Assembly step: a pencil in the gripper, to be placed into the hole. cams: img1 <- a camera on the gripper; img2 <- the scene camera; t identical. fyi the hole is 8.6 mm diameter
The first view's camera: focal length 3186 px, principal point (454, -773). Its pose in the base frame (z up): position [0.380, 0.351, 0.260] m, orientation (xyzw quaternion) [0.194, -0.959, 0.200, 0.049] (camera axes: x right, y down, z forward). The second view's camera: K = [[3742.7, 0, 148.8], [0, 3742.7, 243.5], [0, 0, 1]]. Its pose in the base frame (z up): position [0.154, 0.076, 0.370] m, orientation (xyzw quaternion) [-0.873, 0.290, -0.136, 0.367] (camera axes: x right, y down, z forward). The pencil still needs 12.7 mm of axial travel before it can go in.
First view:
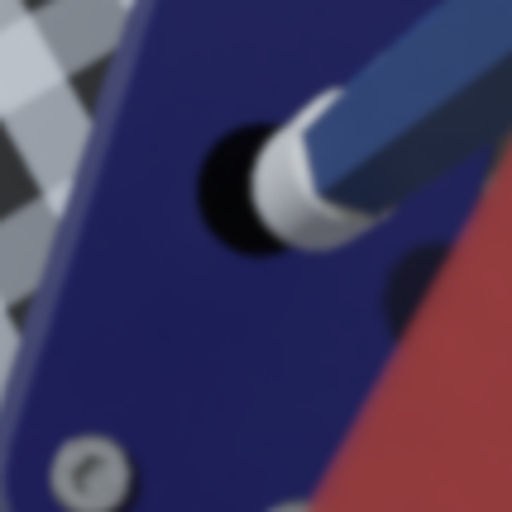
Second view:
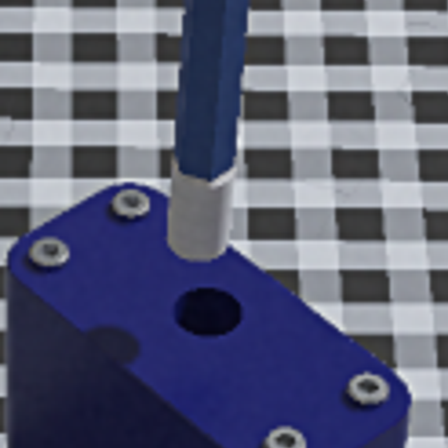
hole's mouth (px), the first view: (261, 189)
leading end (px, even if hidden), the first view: (313, 187)
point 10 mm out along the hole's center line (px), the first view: (280, 176)
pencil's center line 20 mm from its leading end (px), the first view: (378, 138)
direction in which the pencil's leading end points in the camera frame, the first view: [-0.22, 0.41, 0.89]
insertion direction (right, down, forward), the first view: [-0.17, 0.36, 0.92]
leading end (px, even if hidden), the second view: (197, 243)
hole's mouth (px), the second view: (207, 312)
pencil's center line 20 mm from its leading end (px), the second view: (206, 128)
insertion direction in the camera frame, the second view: [-0.02, 0.72, 0.69]
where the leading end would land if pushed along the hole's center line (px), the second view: (194, 317)
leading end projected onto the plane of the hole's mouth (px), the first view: (287, 204)
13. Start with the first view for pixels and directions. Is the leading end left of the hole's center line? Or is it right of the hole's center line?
right
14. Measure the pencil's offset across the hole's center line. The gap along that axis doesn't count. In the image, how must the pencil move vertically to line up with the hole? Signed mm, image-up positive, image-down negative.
+0.9 mm
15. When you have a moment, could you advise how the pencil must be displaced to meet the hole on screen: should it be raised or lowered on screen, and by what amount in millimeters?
Raised, 0.9 mm
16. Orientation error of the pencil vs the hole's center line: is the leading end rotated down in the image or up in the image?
down
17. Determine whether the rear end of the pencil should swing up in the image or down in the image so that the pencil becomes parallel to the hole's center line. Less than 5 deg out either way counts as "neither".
neither
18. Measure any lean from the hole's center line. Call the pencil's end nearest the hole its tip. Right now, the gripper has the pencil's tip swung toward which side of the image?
Left
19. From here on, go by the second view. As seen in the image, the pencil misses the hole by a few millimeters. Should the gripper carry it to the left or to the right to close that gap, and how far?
To the right, 1.6 mm
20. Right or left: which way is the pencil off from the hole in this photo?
It's off to the left.
